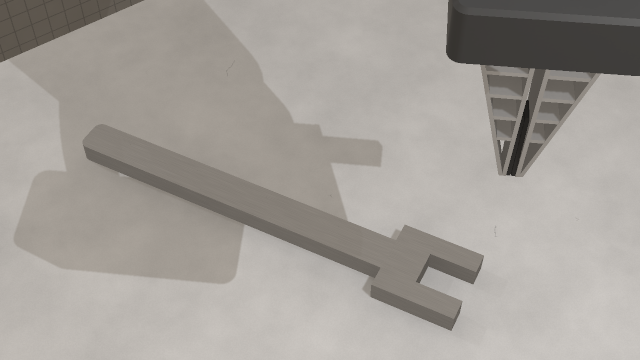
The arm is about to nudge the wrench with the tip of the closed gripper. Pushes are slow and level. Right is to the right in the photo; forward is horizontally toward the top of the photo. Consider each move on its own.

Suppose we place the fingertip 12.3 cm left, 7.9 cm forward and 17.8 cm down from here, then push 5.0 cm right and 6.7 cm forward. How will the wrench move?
It slides, and turns counterclockwise by about 20° (seen from above).

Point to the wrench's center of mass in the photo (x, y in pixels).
(284, 218)

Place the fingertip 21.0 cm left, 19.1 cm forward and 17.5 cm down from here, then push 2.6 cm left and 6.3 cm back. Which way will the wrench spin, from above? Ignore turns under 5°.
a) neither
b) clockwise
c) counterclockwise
c

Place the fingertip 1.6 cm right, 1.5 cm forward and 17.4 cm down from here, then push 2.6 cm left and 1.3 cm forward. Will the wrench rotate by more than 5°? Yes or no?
No

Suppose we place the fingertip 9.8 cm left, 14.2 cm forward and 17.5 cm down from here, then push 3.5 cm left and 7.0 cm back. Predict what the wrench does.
It slides, and turns counterclockwise by about 25° (seen from above).

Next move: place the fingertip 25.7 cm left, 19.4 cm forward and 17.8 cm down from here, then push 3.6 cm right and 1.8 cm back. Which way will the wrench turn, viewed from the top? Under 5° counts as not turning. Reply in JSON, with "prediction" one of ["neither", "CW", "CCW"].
{"prediction": "neither"}

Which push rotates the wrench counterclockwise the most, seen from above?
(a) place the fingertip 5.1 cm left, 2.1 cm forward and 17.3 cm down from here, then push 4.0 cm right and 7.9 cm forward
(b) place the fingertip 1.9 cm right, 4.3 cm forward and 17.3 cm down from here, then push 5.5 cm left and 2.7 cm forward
(a)
